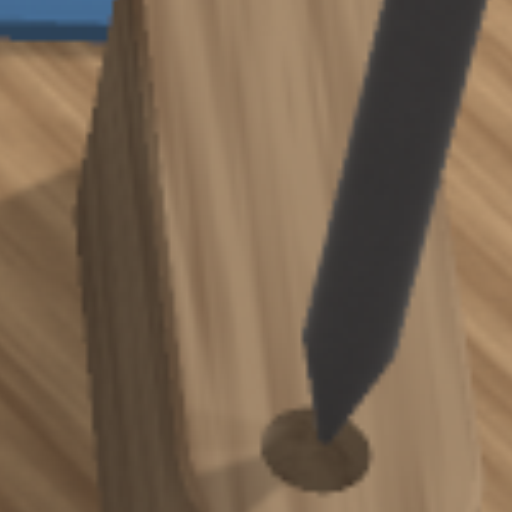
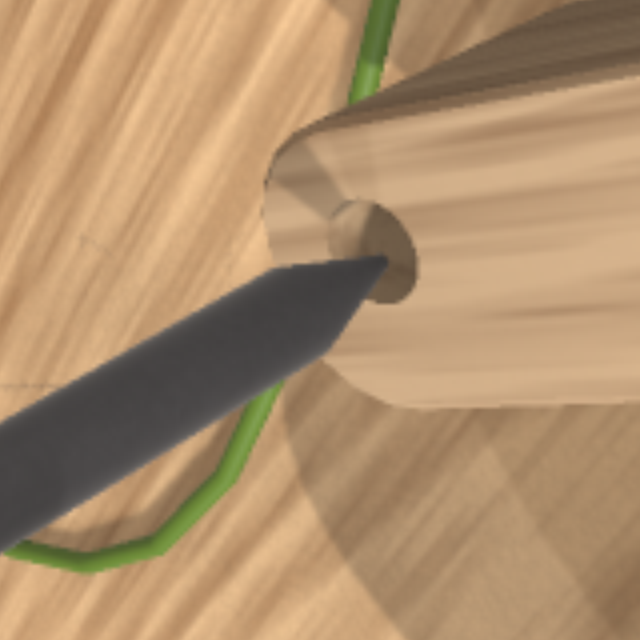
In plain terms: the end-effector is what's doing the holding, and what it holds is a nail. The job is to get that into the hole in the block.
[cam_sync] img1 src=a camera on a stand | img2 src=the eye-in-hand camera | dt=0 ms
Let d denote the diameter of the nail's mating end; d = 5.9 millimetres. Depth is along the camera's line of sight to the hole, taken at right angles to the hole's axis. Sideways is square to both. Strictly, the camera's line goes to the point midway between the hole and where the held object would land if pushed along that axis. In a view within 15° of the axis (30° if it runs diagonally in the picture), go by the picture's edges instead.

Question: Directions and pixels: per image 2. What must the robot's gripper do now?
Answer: Tilt the nail's back end 2° away from the camera, pivoting on its tip. Move the nail 0.8 mm up in the image and 0.6 mm away from the camera. Then push it straight in.
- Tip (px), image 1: (325, 439)
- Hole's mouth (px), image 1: (315, 450)
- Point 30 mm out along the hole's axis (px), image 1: (397, 118)
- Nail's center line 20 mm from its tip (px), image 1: (382, 211)
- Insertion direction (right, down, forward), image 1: [-0.10, 0.62, 0.78]
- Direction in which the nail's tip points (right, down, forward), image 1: [-0.11, 0.65, 0.75]
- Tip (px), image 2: (383, 261)
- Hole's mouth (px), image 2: (371, 251)
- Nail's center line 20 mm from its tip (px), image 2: (173, 384)
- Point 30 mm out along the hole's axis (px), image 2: (25, 436)
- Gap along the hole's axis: 0.2 mm
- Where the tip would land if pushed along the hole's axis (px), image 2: (384, 260)
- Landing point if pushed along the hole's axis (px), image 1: (324, 440)

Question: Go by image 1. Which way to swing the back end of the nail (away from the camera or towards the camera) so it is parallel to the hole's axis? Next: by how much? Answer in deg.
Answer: 3° towards

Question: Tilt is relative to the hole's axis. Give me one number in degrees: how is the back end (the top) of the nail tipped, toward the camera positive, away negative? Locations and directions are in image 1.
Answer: -3°
